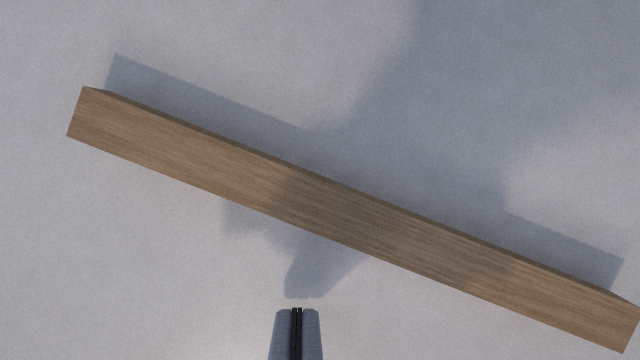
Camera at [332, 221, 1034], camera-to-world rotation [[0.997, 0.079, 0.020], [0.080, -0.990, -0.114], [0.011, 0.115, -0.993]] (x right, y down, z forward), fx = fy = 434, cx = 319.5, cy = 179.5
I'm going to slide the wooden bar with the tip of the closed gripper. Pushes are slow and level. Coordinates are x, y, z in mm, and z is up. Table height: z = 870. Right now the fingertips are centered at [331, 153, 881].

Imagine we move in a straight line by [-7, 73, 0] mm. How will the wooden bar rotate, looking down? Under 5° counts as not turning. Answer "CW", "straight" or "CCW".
CW
